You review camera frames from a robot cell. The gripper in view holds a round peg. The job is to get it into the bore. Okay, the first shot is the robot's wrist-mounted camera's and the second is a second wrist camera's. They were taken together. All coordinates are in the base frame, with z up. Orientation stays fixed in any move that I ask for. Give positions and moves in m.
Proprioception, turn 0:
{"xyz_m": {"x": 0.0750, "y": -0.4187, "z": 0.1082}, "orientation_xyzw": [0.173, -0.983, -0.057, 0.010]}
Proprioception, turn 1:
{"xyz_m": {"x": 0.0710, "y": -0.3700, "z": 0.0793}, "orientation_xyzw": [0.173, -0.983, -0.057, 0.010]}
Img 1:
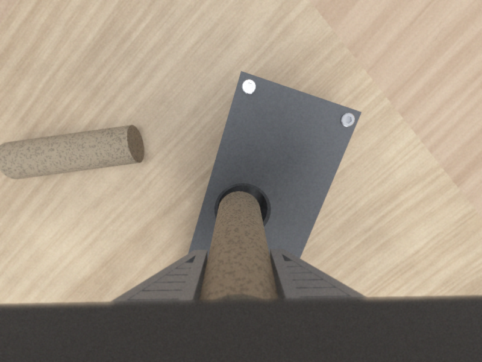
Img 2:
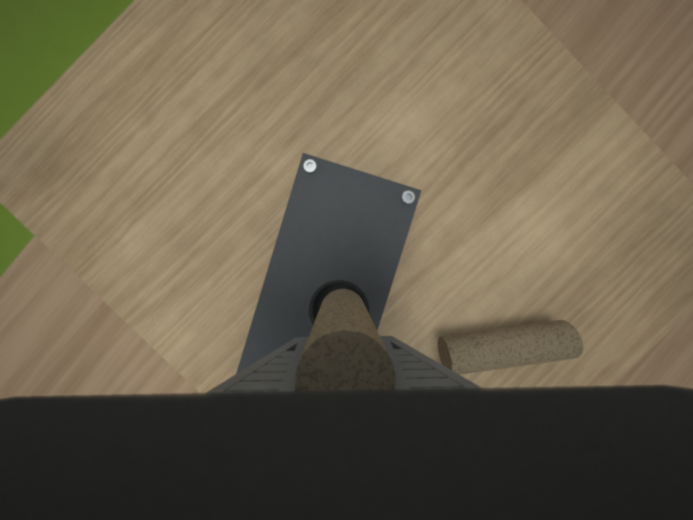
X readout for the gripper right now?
0.0710
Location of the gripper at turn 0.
{"x": 0.0750, "y": -0.4187, "z": 0.1082}
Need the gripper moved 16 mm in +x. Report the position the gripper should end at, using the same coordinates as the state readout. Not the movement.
{"x": 0.0870, "y": -0.3700, "z": 0.0793}
